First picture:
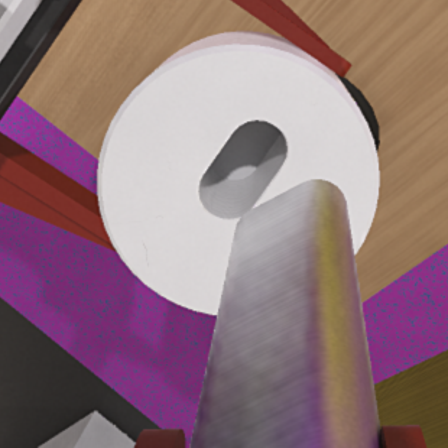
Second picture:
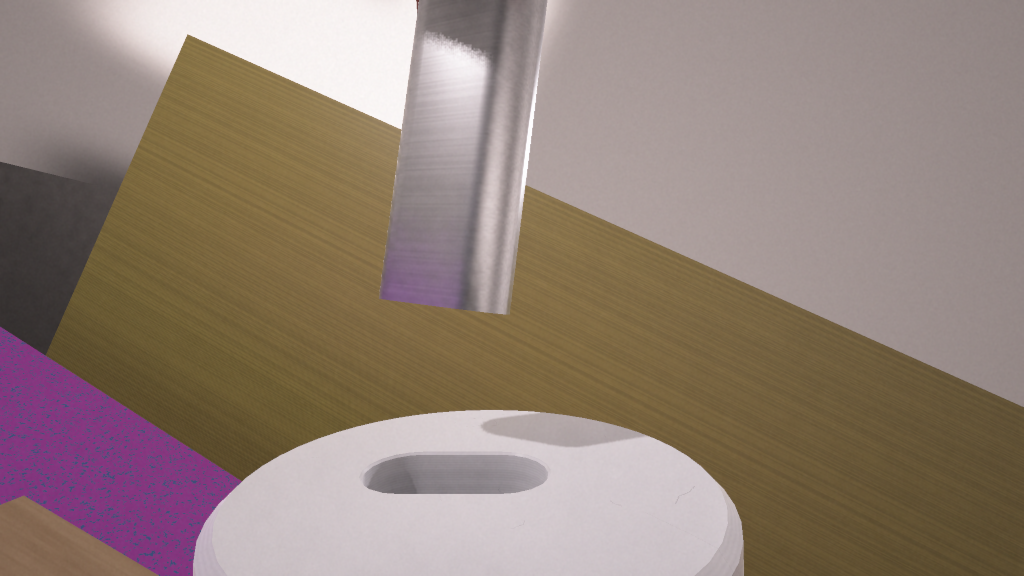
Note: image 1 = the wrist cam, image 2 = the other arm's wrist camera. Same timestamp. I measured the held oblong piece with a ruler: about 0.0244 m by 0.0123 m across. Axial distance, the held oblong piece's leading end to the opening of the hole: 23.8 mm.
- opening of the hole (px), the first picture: (242, 170)
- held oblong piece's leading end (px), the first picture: (290, 220)
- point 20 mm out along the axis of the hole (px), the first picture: (239, 202)
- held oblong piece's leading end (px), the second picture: (442, 306)
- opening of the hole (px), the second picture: (456, 470)
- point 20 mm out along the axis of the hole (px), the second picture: (457, 332)
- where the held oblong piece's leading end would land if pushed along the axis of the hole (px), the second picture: (441, 446)
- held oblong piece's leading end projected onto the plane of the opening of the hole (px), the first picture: (286, 180)
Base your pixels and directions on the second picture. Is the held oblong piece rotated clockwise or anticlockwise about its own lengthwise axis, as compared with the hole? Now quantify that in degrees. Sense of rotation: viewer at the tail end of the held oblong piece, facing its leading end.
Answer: clockwise, 25°
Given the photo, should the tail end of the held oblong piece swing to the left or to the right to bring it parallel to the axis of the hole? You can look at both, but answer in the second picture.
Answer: left
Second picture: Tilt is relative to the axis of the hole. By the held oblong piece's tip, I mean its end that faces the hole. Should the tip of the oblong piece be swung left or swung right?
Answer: It should be swung right.
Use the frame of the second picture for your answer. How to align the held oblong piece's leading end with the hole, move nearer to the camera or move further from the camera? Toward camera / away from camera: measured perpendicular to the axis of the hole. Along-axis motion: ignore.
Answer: nearer
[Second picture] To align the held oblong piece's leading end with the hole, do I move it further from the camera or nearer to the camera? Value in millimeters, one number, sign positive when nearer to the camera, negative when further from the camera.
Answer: 10.7
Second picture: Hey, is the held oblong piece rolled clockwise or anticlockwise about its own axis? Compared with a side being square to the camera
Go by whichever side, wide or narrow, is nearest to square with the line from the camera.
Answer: clockwise
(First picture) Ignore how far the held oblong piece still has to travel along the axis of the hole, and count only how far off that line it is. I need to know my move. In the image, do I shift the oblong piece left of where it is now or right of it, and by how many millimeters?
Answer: Left of it, 10.6 mm
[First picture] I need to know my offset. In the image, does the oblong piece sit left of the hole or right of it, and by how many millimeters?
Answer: Right of it, 10.6 mm
